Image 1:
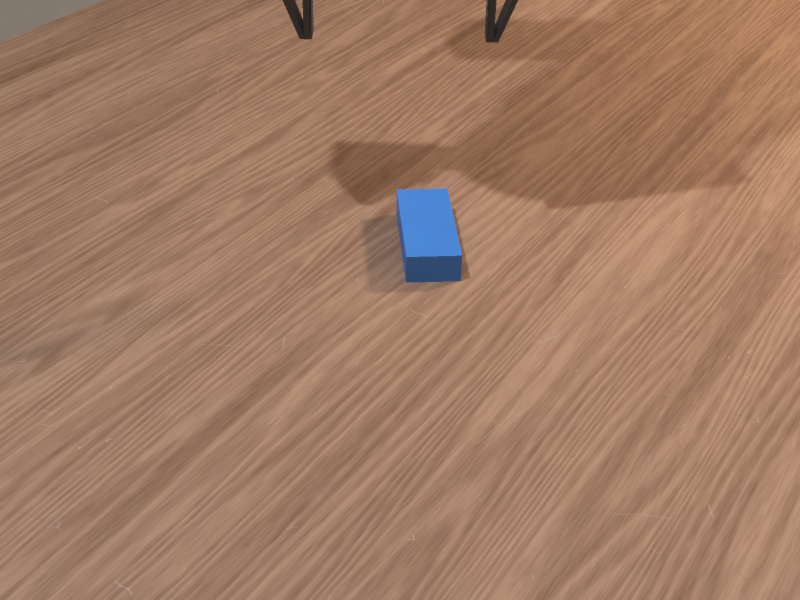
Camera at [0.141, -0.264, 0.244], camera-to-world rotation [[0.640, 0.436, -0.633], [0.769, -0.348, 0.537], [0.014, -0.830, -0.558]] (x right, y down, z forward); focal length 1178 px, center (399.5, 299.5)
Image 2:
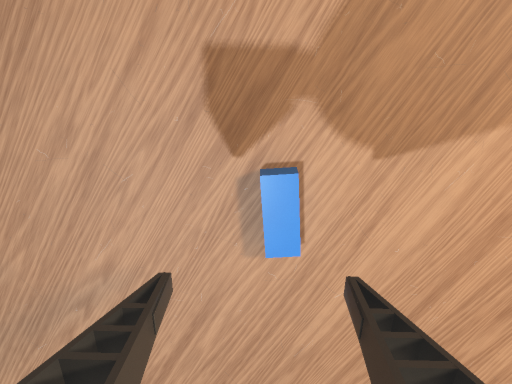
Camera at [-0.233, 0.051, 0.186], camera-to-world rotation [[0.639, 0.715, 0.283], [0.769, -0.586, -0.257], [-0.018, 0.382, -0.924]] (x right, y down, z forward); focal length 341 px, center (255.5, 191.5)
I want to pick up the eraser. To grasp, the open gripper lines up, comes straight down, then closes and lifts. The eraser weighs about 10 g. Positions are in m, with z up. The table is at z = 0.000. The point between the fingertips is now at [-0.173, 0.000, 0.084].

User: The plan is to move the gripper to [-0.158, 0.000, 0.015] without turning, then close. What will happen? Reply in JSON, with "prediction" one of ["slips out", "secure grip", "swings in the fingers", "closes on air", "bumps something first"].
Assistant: {"prediction": "closes on air"}

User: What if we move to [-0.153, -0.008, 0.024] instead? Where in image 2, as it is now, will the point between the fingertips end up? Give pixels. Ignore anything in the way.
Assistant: [270, 246]

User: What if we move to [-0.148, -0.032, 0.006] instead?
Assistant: [245, 258]

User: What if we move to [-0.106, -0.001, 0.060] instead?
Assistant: [345, 342]

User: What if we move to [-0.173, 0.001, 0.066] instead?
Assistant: [259, 256]
